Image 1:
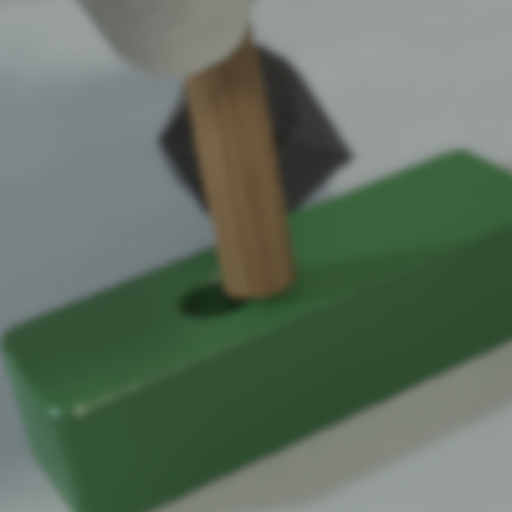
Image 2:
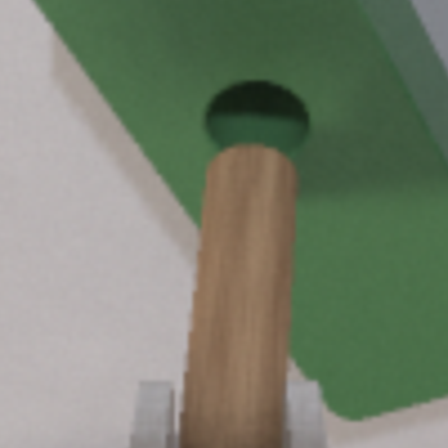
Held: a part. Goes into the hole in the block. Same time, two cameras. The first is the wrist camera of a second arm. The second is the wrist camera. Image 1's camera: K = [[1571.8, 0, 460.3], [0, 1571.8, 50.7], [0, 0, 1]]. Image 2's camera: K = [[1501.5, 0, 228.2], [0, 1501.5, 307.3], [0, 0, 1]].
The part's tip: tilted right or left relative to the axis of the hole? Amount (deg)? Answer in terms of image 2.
0°
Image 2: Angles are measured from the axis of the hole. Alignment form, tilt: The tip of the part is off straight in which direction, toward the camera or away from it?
The tip is off straight by 2° toward the camera.
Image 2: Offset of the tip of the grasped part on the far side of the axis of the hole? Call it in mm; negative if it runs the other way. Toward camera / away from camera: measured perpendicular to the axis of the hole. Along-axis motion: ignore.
+6.5
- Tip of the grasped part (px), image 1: [260, 279]
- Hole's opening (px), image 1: [218, 296]
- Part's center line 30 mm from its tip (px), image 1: [224, 88]
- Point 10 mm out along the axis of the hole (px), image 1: [203, 235]
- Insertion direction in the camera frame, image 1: [0.16, 0.92, 0.35]
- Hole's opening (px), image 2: [257, 124]
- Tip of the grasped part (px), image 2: [252, 178]
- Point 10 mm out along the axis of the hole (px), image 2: [252, 184]
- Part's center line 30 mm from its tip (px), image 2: [235, 385]
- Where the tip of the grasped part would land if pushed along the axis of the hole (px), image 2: [252, 168]
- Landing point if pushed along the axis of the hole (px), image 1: [263, 289]
